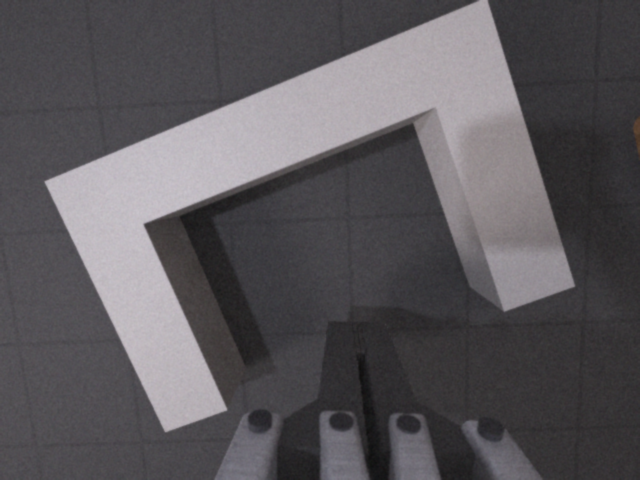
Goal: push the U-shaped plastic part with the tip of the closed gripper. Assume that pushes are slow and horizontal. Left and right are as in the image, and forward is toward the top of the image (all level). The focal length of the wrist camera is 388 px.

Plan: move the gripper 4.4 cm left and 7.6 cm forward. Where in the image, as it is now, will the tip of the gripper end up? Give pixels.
(203, 93)

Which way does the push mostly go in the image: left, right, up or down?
up

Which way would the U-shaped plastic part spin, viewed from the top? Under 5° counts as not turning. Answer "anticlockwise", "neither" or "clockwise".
clockwise
